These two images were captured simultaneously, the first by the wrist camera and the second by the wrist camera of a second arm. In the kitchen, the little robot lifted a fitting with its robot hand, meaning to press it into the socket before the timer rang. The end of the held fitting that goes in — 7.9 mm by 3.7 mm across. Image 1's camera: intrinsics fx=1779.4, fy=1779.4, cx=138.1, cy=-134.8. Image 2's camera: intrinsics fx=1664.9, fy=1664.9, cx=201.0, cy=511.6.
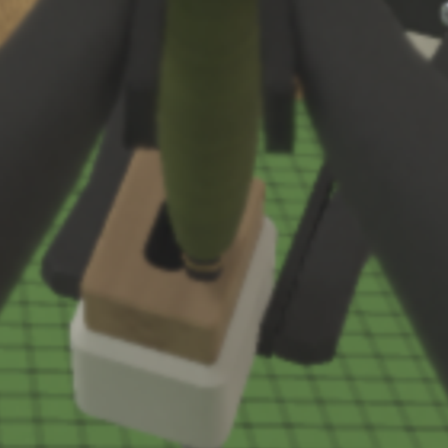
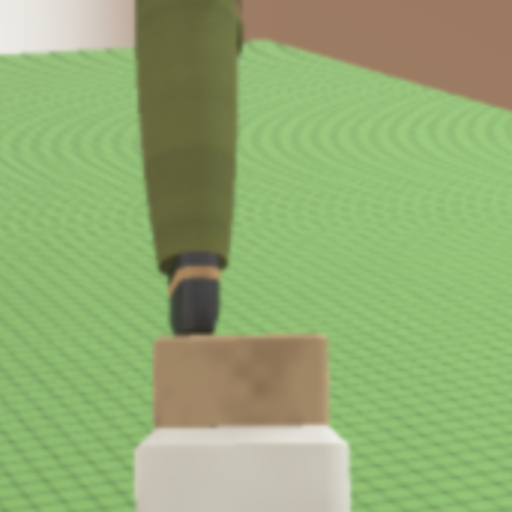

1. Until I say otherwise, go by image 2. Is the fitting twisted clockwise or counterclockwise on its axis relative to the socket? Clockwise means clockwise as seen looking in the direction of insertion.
Counterclockwise
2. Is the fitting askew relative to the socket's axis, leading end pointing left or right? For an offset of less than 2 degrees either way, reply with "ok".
ok
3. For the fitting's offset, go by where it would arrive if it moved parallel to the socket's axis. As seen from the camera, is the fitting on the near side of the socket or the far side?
far
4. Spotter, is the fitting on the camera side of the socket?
No
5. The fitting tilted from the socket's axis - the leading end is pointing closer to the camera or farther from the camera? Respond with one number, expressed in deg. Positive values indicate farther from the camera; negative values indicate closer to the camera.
-4
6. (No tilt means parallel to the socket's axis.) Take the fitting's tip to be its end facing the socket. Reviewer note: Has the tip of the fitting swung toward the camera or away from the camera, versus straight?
The tip has swung 4° toward the camera.
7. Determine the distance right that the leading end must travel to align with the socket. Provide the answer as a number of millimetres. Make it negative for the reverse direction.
+4.0
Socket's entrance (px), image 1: (175, 232)
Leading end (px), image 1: (205, 255)
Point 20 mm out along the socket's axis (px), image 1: (175, 112)
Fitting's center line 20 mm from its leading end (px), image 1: (208, 147)
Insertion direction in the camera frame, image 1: [0.01, 0.70, 0.71]
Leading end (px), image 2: (195, 337)
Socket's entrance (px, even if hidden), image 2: (241, 355)
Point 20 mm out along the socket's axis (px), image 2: (238, 128)
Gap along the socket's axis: 2.2 mm
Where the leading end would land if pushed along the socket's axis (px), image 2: (195, 362)
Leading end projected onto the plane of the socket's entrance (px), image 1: (205, 267)
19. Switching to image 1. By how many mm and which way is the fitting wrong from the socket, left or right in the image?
3.0 mm right
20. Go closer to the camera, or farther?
Farther.
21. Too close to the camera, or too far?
Too close.
